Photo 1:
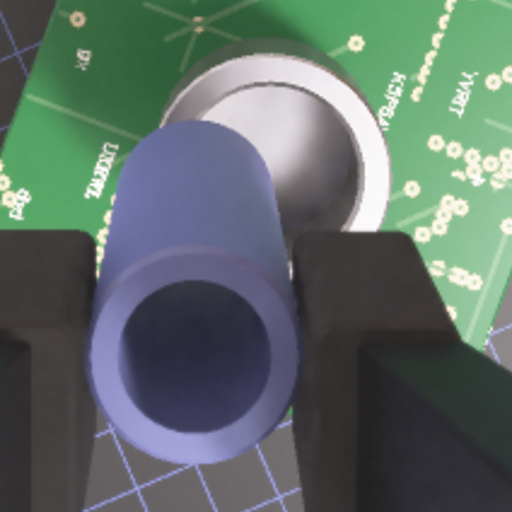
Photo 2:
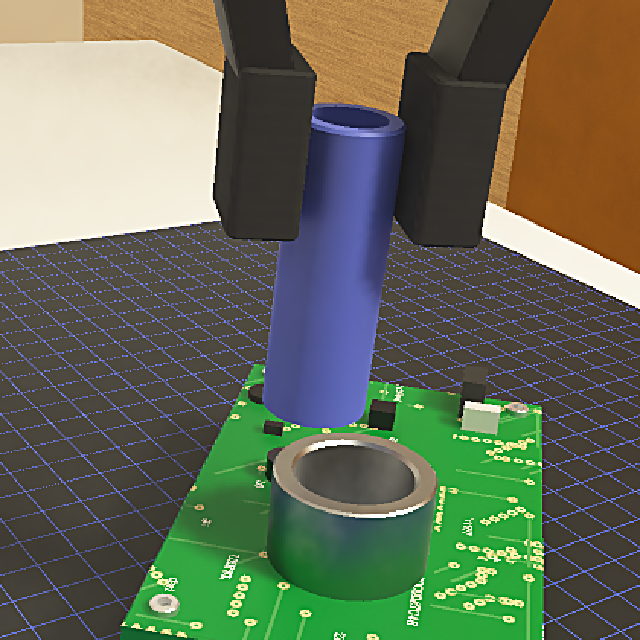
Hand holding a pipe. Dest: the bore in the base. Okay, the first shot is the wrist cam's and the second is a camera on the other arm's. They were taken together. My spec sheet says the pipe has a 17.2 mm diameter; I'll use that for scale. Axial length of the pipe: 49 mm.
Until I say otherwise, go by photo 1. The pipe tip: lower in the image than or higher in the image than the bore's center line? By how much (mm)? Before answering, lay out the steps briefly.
Leading end at [195, 198], bore at [270, 176]
Gap along the axis ≈ 13.1 mm
Pushed straight in, it lands at [198, 173]
Its miss has a component of 2.2 px up in the image
Scale that way ≈ 8.61 px/mm
Offset = 2.2 / 8.61 = 0.3 mm
=> Higher, 0.3 mm
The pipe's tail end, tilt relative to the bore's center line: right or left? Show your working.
Leading end at [195, 198]
30 mm back along its center line: [194, 282]
If it were straight, that would be at [185, 272]
The difference has a component of 9.0 px right
At about 11.12 px/mm, that's 9.0 / 11.12 = 0.8 mm
Its tail end leans asin(0.8 / 30) = 2° that way, so its leading end points left
=> Right
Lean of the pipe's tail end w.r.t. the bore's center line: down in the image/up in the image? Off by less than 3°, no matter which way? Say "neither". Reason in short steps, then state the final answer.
Leading end at [195, 198]
30 mm back along its center line: [194, 282]
If it were straight, that would be at [185, 272]
The difference has a component of 9.7 px down in the image
At about 11.22 px/mm, that's 9.7 / 11.22 = 0.9 mm
Its tail end leans asin(0.9 / 30) = 2° that way, so its leading end points up in the image
=> neither
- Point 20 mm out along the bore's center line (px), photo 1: [274, 216]
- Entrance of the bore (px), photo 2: [355, 471]
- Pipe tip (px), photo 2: [313, 402]
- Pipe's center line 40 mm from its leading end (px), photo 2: [343, 174]
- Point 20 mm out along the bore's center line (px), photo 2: [367, 365]
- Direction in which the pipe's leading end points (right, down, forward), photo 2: [-0.10, 0.91, 0.40]
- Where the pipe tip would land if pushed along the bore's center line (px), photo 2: [306, 471]
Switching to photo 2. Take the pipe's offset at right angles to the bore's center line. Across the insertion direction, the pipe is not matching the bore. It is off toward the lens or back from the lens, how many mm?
Toward the lens, 1.9 mm.
